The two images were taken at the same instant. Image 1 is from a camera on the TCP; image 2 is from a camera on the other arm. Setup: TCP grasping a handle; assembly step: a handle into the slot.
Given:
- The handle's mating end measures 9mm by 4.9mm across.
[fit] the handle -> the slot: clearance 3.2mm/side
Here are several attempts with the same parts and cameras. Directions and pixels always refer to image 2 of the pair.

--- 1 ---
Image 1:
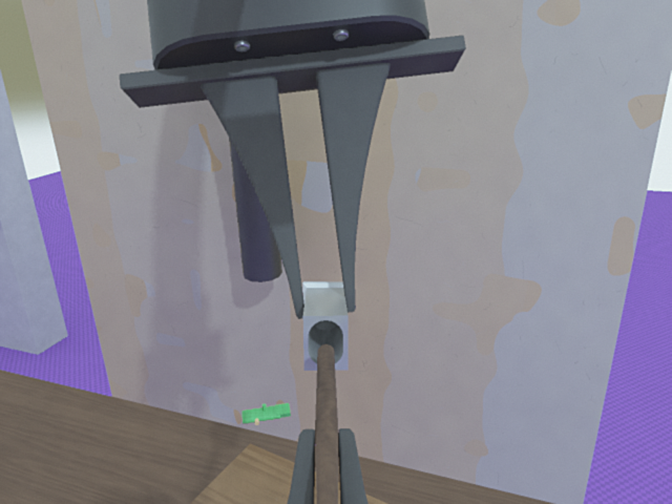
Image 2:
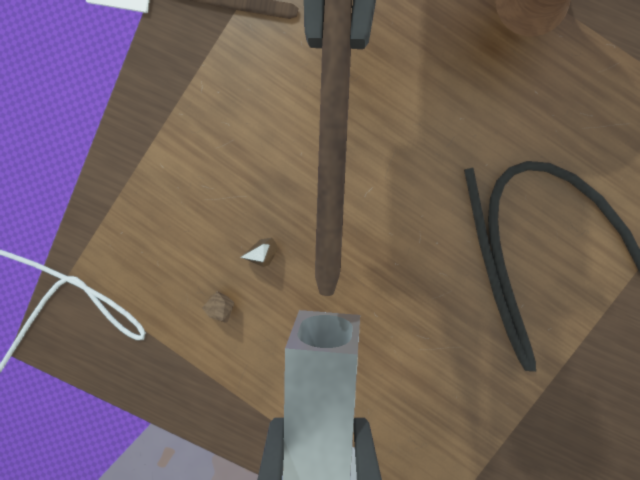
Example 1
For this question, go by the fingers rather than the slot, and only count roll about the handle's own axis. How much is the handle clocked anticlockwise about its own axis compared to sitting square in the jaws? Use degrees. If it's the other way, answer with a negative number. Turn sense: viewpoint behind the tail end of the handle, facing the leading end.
0
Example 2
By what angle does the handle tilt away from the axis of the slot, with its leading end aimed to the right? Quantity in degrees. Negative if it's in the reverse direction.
0
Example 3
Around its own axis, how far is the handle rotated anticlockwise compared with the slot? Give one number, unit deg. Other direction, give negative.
0
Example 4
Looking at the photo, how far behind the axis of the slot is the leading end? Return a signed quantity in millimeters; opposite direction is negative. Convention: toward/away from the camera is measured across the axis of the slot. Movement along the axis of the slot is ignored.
0
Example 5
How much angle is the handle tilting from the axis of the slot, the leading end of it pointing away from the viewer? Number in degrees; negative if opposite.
0
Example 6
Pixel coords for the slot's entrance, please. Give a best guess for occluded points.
(325, 330)
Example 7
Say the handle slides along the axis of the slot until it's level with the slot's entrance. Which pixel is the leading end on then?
(325, 330)
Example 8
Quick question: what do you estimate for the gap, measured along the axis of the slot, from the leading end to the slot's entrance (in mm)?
9 mm

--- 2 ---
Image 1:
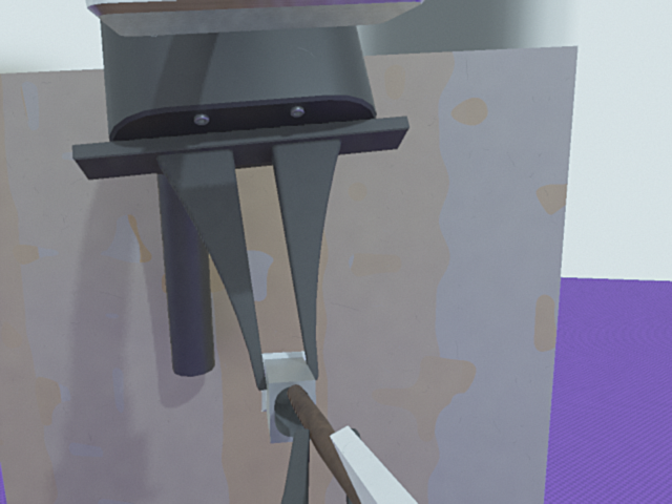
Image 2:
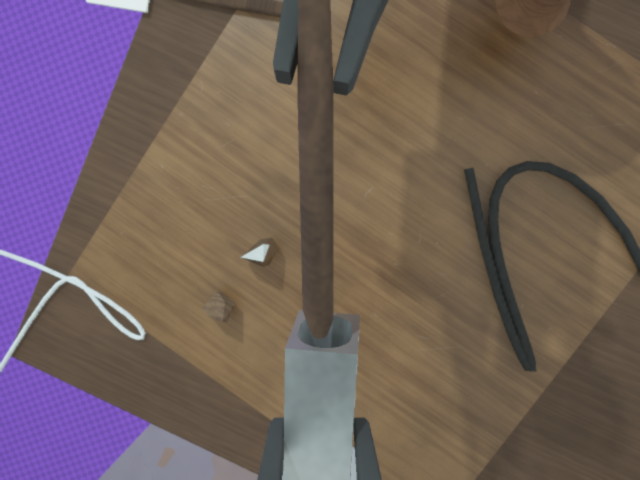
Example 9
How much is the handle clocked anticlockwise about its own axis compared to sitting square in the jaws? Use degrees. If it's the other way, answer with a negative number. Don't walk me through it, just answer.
25
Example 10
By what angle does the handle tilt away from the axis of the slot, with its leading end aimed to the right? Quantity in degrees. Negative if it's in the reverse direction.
2
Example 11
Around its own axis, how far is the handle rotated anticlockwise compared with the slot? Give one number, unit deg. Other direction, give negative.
24
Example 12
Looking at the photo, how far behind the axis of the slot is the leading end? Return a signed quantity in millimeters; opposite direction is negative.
-5
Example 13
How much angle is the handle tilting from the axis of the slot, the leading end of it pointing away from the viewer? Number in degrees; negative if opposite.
4
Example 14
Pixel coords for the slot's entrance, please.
(325, 330)
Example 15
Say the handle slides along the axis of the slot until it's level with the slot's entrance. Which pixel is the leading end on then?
(317, 341)
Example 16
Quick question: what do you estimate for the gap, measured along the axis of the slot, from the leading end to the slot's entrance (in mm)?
2 mm

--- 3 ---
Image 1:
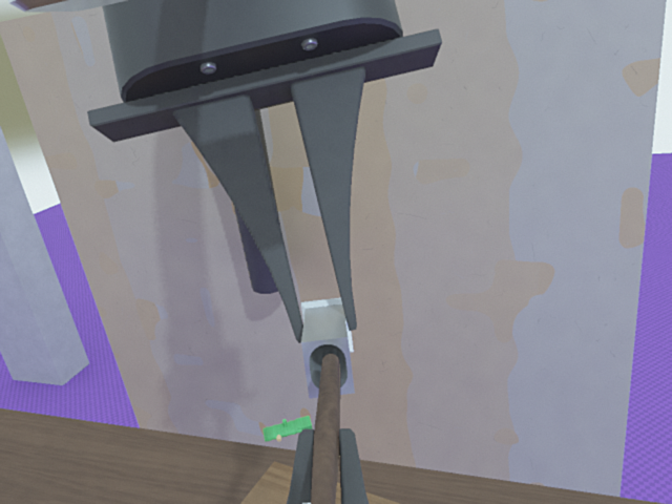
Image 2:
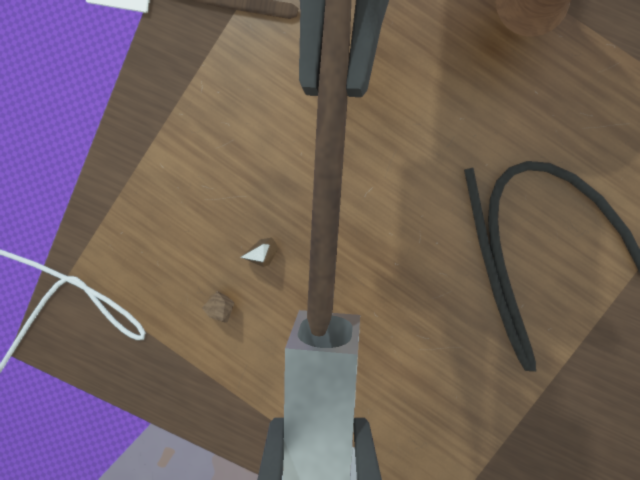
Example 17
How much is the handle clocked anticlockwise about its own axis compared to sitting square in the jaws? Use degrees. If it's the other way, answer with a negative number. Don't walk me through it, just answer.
6
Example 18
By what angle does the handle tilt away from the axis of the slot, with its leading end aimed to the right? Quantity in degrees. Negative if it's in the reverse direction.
-1
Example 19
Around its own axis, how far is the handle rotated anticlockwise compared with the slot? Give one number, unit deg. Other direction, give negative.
0
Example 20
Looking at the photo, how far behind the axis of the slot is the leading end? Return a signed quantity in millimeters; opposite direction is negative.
-1
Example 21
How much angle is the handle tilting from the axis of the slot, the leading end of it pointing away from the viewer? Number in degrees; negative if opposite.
4
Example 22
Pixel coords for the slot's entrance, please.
(325, 330)
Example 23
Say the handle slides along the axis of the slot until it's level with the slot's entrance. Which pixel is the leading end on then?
(319, 333)
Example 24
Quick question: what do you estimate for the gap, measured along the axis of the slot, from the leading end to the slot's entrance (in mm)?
1 mm

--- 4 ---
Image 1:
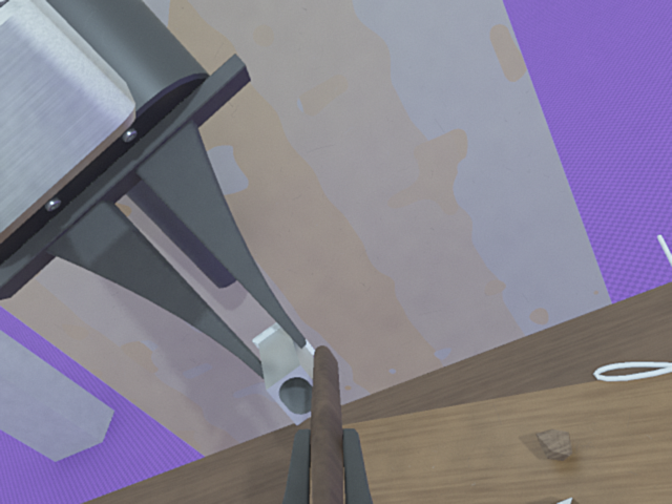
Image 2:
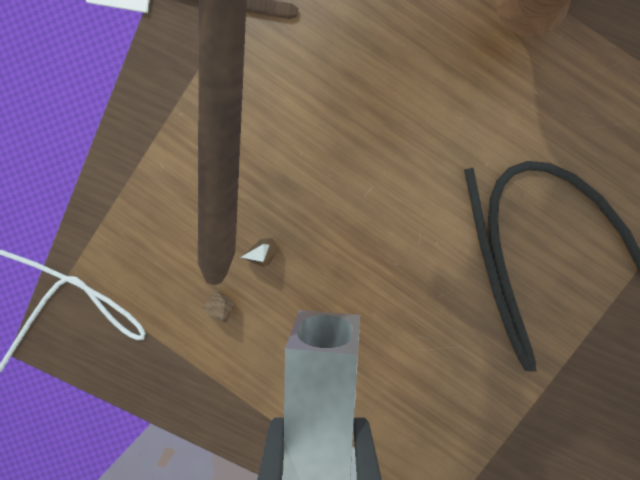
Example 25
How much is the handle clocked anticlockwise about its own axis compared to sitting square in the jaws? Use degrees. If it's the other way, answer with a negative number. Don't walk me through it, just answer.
32
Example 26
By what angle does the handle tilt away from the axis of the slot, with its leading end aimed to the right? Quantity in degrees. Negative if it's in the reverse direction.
-4
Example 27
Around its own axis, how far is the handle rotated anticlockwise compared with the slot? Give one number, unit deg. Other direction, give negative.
-2
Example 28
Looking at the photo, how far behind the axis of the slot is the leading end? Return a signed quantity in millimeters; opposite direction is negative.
-12
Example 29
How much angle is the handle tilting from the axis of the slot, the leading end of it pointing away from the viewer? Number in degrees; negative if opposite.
12
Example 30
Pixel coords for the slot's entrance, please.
(325, 330)
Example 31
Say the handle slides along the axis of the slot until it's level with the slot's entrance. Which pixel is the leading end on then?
(218, 361)
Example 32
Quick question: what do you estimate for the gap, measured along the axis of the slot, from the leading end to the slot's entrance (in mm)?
17 mm
